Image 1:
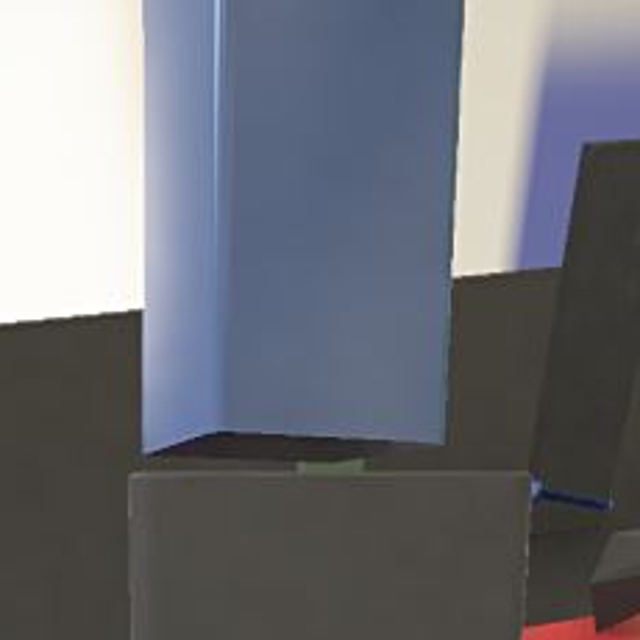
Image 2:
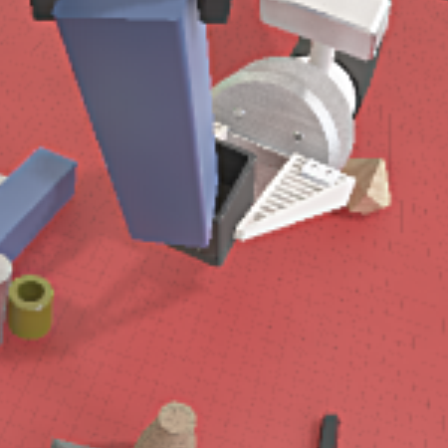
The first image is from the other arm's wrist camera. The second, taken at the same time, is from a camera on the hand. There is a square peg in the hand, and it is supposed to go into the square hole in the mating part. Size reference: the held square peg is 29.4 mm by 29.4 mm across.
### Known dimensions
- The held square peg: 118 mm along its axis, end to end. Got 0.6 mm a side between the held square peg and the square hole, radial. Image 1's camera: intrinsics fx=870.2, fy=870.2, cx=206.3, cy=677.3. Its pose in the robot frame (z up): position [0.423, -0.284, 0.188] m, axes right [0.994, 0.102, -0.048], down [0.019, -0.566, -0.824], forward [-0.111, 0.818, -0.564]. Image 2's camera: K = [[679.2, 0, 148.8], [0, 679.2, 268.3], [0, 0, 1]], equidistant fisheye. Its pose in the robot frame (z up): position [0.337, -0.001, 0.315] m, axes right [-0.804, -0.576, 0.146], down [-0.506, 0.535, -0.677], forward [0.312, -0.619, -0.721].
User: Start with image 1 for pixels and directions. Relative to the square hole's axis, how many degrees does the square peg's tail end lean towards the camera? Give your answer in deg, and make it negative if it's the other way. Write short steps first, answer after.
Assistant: Tip at (283, 450)
30 mm back along its center line: (288, 197)
If it were straight, that would be at (286, 194)
The difference has a component of 2.8 px further from the camera
At about 2.95 px/mm, that's 2.8 / 2.95 = 0.9 mm
Its tail end leans asin(0.9 / 30) = 2° that way, so its tip points nearer to the camera
So: -2
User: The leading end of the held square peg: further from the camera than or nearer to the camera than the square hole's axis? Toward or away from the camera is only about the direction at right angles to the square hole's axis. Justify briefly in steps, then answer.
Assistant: Image 1: tip at (283, 450), square hole at (308, 479)
Image 2: tip at (174, 208), square hole at (198, 171)
Let g be the gap along the axis, d the offset away from image 1's camera, and s the offset to the right in image 1
s ≈ -2.9 mm
In image 1 it looks 3.7 mm out along the axis: 1.0 g - 0.04 d = 3.7
In image 2 it looks -13.3 mm out along the axis: 0.53 g - 0.68 d + 0.5 s = -13.3
Solving: g = 4.5 mm, d = 21.0 mm
So: Further
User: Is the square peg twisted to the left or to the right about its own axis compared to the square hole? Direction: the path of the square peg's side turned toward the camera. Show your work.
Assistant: Across its tip, its midline runs from (173, 444) to (384, 454)
Matched to the square hole, that would run from (167, 448) to (398, 451)
So it's rolled about 19° to the right
So: Right
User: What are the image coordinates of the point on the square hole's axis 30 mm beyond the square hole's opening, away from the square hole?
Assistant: (314, 166)
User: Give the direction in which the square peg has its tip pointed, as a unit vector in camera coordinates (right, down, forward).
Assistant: [-0.01, 0.99, 0.15]
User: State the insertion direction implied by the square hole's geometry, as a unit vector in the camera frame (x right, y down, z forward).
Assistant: [0.00, 0.98, 0.18]
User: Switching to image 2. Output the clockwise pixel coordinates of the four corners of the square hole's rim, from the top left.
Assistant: (182, 129), (250, 156), (216, 217), (146, 186)
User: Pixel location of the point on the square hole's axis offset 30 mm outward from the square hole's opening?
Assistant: (195, 126)
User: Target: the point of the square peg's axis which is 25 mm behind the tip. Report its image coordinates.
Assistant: (167, 174)
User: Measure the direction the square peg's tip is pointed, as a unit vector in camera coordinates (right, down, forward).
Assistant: [0.12, 0.38, 0.92]
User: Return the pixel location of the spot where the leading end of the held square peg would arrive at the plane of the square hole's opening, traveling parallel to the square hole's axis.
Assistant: (175, 214)
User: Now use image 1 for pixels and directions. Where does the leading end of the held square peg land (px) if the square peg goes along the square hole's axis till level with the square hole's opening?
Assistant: (282, 486)
